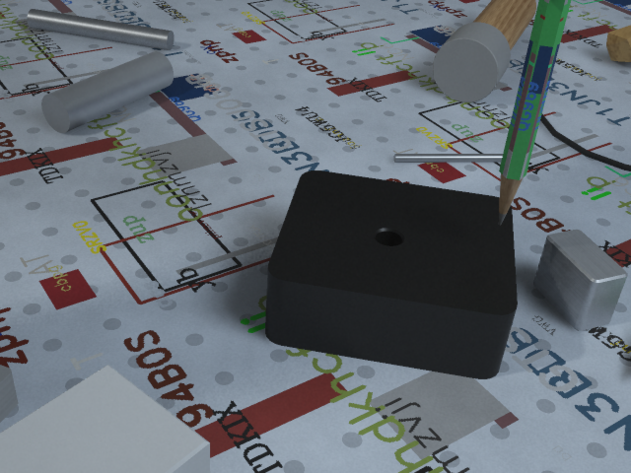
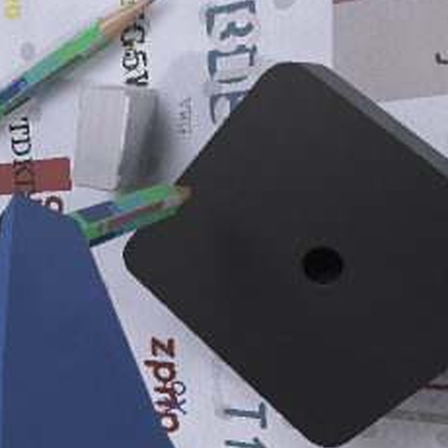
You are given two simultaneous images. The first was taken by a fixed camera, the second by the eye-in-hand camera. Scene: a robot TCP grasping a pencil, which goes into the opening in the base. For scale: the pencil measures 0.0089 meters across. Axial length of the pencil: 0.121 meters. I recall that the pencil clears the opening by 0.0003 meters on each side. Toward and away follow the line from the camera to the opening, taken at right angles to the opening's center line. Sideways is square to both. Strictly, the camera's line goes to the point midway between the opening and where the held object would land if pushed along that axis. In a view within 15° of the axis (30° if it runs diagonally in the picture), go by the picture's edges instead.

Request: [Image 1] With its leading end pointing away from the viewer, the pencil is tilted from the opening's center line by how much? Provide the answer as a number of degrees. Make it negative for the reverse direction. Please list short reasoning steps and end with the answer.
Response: If it were straight, the pencil would be seen about 58° from end-on
It's seen about 58° from end-on
Its tail end leans 58 - 58 = 0°
Final answer: 0
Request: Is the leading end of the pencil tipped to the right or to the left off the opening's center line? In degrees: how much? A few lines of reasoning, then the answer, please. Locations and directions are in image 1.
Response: Leading end at (499, 224)
50 mm back along its center line: (532, 91)
If it were straight, that would be at (532, 91)
The difference has a component of 0.0 px to the left
At about 3.33 px/mm, that's 0.0 / 3.33 = 0.0 mm
Its tail end leans asin(0.0 / 50) = 0° that way
Final answer: 0°
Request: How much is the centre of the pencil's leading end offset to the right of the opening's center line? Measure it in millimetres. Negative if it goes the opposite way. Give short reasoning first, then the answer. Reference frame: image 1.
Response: Leading end at (499, 224), opening at (388, 236)
Gap along the axis ≈ 9.6 mm
Pushed straight in, it lands at (494, 246)
Its miss has a component of 105.3 px to the right
Scale that way ≈ 2.89 px/mm
Offset = 105.3 / 2.89 = 36.4 mm
Final answer: 36.4
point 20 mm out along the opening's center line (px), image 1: (396, 188)
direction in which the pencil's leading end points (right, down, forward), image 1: [-0.07, 0.81, 0.58]
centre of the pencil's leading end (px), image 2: (192, 189)
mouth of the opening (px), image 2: (321, 266)
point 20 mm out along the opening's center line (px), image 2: (304, 284)
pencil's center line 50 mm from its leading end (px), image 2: (108, 220)
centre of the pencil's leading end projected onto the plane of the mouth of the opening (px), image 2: (204, 185)
